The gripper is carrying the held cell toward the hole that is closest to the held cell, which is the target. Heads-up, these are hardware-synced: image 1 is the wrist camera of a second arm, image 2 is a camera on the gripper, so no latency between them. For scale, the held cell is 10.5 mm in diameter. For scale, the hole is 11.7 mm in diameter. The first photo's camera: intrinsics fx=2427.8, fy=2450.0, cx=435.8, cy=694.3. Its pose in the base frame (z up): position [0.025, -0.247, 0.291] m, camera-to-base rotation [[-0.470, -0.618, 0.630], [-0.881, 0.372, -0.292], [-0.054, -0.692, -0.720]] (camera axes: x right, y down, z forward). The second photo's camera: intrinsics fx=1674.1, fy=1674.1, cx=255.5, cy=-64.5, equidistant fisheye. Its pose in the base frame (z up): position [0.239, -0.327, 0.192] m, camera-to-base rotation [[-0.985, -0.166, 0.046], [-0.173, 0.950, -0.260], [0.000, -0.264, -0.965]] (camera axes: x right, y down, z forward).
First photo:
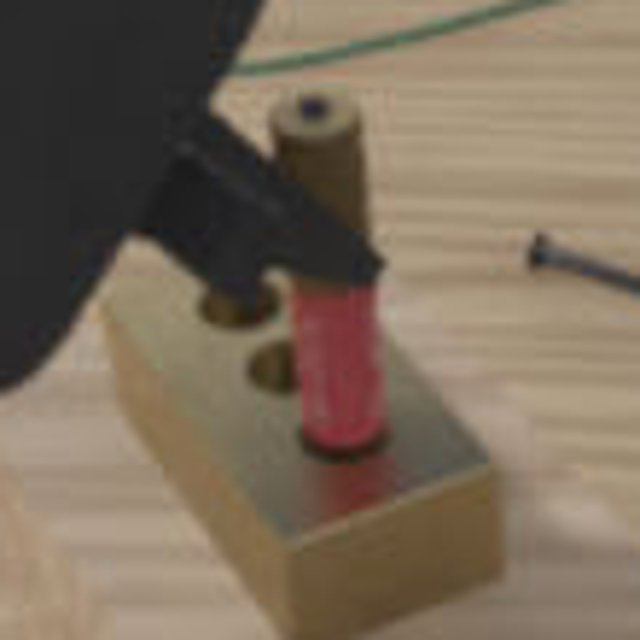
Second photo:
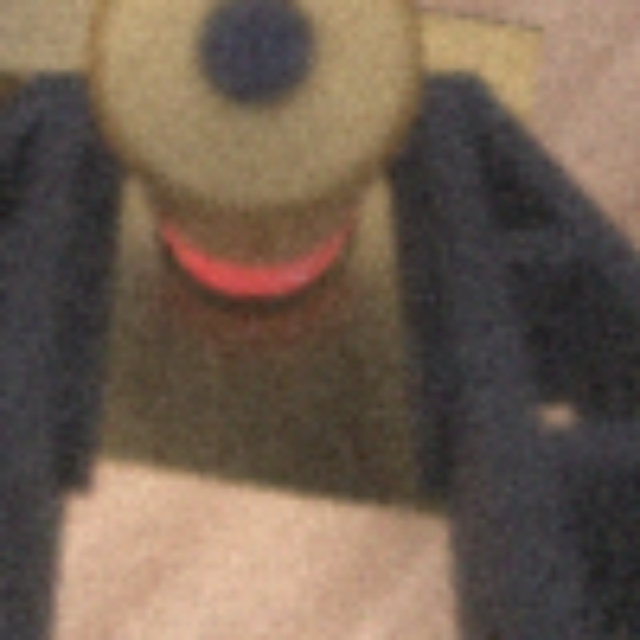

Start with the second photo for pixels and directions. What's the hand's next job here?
Shift the held cell 0.6 mm down in the image. Then guide it straight in.
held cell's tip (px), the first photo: (346, 421)
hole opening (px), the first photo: (343, 432)
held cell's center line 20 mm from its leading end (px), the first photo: (332, 289)
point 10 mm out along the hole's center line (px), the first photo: (336, 369)
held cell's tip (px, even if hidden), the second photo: (256, 203)
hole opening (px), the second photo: (255, 216)
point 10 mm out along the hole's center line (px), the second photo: (255, 197)
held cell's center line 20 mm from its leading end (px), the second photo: (256, 156)
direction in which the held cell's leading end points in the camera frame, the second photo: [0.00, 0.26, 0.96]
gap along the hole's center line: 1.5 mm
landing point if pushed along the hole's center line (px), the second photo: (256, 206)
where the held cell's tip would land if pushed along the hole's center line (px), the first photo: (347, 430)

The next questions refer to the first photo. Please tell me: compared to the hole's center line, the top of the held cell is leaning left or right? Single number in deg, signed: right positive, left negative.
0

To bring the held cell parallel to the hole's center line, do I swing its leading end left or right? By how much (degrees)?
0 degrees
